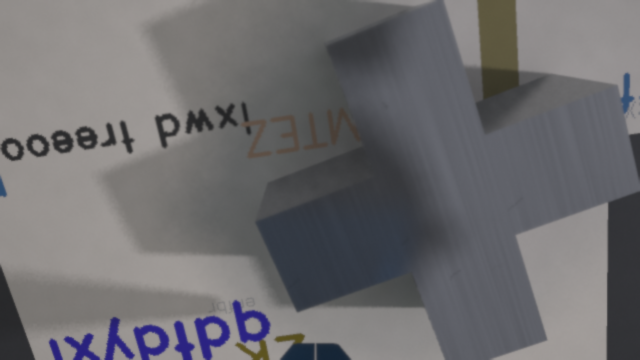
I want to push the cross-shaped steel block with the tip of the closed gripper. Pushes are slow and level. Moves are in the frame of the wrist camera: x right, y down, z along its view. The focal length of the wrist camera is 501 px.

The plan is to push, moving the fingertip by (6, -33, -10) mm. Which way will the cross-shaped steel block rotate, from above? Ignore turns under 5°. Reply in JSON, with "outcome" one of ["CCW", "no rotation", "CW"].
{"outcome": "CW"}
